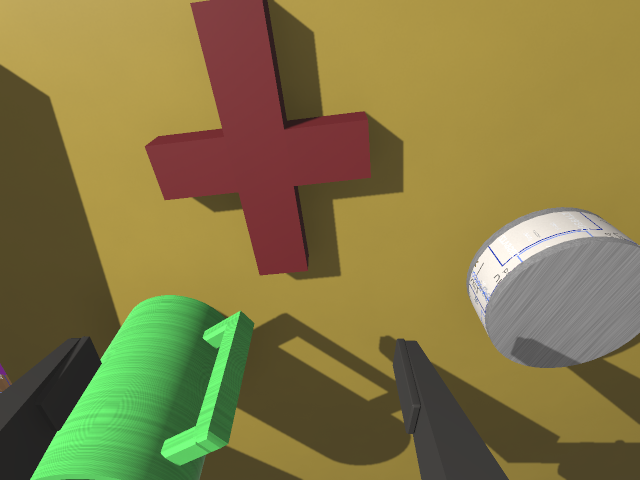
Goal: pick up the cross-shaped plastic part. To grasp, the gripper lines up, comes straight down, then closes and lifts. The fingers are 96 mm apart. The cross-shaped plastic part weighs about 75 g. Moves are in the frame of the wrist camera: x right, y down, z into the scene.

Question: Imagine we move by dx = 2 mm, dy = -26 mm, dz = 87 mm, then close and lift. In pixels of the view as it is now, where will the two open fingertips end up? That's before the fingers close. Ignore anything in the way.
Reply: [193, 256] and [366, 257]

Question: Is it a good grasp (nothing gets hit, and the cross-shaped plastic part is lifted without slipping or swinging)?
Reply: Yes

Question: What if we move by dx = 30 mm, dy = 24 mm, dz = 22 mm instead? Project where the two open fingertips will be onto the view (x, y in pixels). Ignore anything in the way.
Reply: [210, 395] and [462, 397]

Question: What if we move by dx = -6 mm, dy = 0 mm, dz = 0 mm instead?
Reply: [77, 349] and [374, 351]
